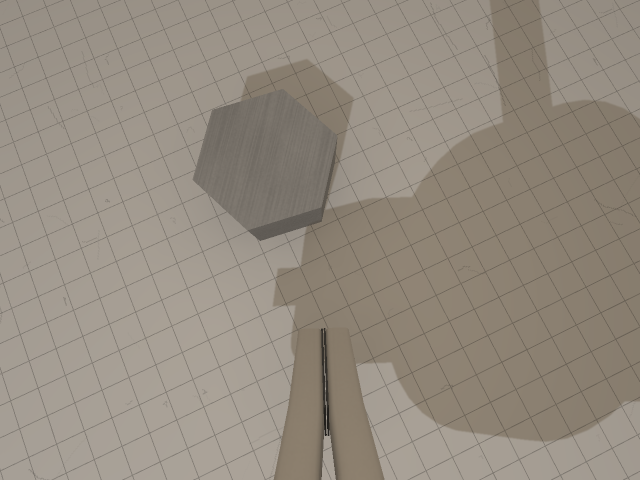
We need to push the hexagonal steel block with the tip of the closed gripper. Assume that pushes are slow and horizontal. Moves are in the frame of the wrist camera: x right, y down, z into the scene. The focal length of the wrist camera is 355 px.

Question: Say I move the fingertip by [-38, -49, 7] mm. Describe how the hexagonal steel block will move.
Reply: It slides, and turns clockwise by about 30° (seen from above).

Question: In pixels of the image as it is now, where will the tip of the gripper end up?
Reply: [220, 206]

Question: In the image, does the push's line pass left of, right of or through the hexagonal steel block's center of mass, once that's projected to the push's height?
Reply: Left of it
